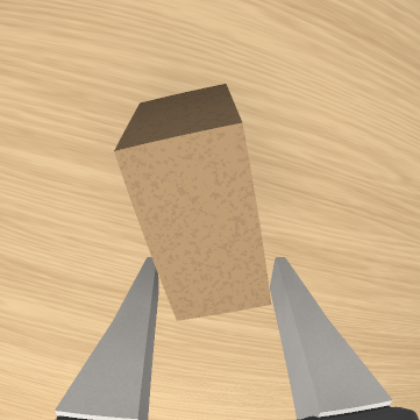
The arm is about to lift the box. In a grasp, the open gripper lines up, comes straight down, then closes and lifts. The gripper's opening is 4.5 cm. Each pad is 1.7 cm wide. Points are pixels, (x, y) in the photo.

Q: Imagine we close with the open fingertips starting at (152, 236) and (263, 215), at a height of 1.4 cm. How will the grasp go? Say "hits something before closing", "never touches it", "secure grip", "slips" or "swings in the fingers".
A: secure grip
